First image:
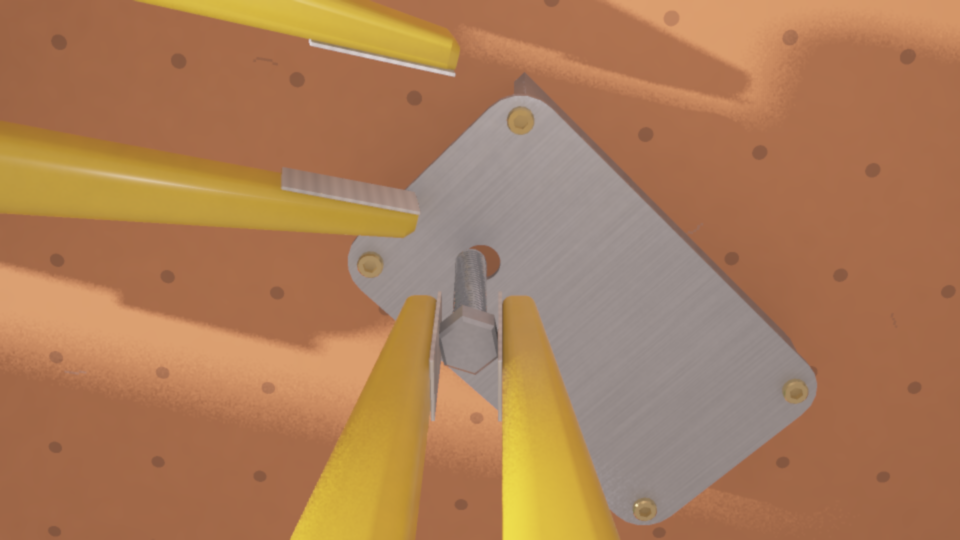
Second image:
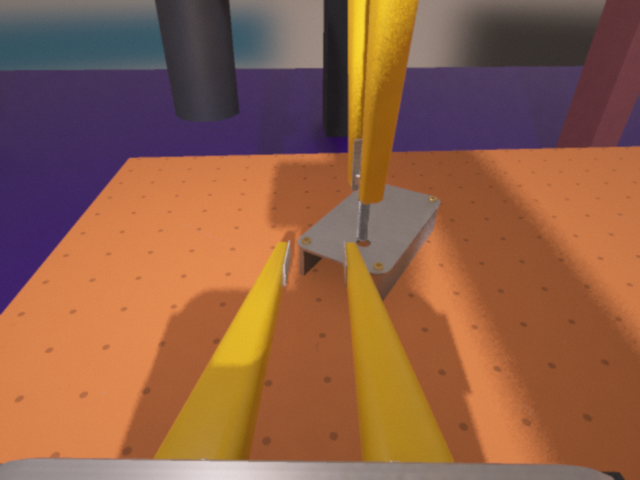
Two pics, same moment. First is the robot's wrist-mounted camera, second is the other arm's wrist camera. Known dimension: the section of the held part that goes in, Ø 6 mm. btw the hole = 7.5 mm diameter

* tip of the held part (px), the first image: (470, 262)
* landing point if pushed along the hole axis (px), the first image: (471, 253)
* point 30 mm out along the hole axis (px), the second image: (367, 190)
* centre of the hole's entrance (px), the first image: (481, 262)
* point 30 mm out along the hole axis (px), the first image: (478, 331)
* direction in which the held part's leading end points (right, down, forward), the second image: [0.00, 0.85, 0.53]
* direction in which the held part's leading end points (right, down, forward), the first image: [0.00, -0.39, 0.92]
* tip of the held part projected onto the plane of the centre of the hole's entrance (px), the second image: (361, 245)
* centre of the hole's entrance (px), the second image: (363, 242)
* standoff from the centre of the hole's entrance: 4.4 mm
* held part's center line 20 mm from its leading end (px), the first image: (469, 307)
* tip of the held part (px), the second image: (361, 237)
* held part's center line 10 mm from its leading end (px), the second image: (362, 220)

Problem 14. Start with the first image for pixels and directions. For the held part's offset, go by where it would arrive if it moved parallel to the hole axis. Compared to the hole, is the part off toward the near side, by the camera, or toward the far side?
Toward the near side, 1.7 mm.

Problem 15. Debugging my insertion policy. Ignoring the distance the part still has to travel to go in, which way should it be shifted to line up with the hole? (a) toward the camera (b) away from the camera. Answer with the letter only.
b

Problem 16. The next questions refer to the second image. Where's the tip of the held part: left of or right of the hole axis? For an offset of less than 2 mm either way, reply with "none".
none

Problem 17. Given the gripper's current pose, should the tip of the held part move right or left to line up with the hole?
right
